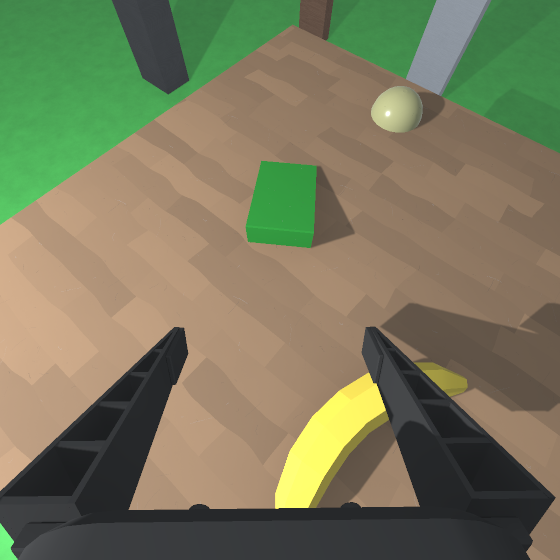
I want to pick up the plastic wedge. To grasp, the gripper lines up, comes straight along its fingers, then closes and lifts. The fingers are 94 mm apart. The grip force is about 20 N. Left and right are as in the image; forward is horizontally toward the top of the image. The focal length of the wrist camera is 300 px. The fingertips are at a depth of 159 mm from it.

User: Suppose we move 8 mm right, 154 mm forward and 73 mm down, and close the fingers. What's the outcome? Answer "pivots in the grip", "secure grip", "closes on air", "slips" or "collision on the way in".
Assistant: secure grip

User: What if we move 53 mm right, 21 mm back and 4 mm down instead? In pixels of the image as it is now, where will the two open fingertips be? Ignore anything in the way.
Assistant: [286, 382] and [466, 381]

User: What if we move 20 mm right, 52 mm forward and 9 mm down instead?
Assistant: [232, 261] and [381, 261]
